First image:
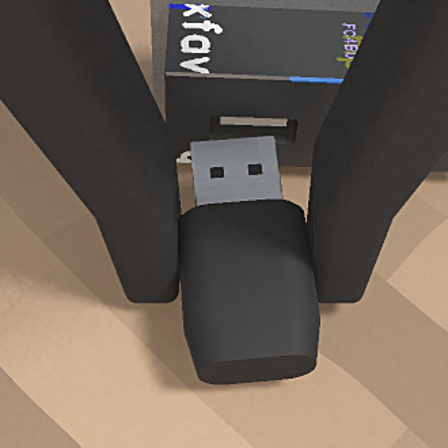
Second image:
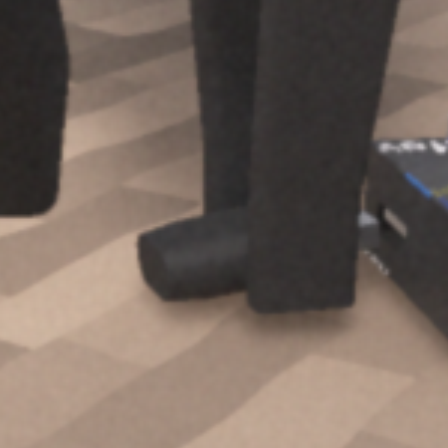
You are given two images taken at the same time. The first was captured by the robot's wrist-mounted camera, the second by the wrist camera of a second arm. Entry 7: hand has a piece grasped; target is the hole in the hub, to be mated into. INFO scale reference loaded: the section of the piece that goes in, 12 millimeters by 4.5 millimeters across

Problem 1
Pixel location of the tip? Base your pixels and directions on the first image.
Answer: (232, 147)

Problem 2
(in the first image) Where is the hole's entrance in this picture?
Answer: (253, 130)

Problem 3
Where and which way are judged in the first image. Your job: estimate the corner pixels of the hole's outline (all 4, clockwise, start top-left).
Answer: (210, 116), (298, 119), (294, 144), (209, 140)

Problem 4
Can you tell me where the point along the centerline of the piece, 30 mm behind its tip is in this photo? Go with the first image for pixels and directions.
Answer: (253, 339)

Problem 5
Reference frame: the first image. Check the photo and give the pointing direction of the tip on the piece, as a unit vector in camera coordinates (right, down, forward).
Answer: [-0.10, -0.87, 0.49]

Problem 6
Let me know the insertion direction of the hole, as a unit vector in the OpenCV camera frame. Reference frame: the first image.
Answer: [0.00, -0.80, 0.59]

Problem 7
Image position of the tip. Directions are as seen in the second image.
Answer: (363, 223)

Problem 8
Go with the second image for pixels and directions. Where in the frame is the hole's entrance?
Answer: (390, 229)

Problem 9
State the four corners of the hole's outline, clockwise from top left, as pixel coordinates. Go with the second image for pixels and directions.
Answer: (377, 200), (406, 227), (403, 259), (375, 231)

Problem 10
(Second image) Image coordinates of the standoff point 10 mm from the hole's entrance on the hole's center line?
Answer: (328, 232)

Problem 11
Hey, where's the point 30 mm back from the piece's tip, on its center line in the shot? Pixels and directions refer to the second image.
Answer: (179, 261)

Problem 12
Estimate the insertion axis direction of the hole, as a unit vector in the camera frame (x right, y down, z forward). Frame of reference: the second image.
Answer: [0.95, -0.03, 0.30]

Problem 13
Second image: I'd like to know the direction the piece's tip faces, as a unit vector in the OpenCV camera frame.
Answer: [0.92, -0.16, 0.36]

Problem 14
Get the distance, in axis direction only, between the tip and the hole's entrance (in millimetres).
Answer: 3.4 mm

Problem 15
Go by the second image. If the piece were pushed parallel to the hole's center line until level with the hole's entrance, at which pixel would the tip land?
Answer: (384, 222)

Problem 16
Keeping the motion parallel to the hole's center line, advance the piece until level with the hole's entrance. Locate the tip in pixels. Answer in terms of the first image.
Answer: (232, 129)

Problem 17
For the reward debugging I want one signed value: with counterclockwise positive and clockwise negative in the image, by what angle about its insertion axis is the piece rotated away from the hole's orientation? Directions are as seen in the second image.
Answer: 3°

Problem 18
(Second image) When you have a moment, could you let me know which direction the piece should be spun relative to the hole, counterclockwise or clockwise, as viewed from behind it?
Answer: Clockwise

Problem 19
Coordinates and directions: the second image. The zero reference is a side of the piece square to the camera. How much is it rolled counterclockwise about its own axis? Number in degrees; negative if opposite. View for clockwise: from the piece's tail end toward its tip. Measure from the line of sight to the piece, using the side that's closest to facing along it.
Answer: -20

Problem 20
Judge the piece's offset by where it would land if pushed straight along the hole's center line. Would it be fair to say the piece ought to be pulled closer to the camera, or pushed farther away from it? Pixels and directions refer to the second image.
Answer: pulled

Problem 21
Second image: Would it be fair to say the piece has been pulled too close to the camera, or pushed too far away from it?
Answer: pushed

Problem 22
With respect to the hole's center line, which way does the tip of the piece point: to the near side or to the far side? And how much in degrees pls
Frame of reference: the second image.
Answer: Far side, 3°

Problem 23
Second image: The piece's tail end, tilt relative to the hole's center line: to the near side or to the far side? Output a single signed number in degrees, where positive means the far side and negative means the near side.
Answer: -3

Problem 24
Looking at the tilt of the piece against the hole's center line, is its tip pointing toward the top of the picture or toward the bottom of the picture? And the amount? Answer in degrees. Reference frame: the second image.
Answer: Up, 8°

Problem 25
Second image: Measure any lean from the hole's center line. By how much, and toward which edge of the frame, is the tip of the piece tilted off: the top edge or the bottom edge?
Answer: 8° toward the top edge

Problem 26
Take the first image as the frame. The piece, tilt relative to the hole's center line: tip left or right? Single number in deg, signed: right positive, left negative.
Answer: -6

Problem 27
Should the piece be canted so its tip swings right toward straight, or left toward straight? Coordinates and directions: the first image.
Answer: Right
